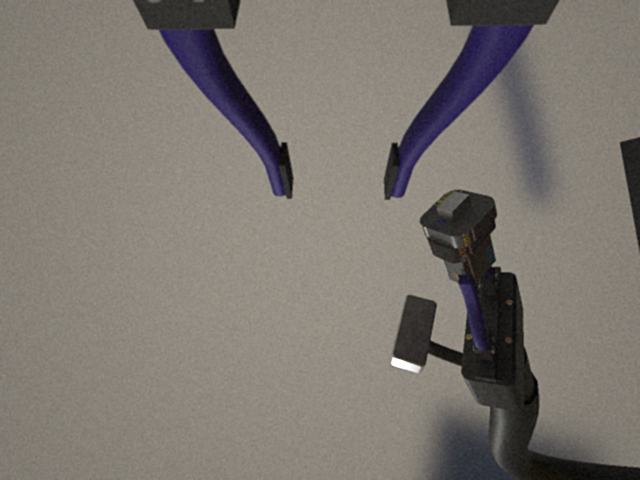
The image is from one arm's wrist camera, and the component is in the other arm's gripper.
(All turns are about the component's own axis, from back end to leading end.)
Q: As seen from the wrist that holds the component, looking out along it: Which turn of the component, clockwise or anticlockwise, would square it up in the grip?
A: clockwise
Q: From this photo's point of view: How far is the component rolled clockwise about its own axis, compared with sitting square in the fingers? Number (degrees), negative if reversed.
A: 30
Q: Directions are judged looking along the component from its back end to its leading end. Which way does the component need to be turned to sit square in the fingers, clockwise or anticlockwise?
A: clockwise
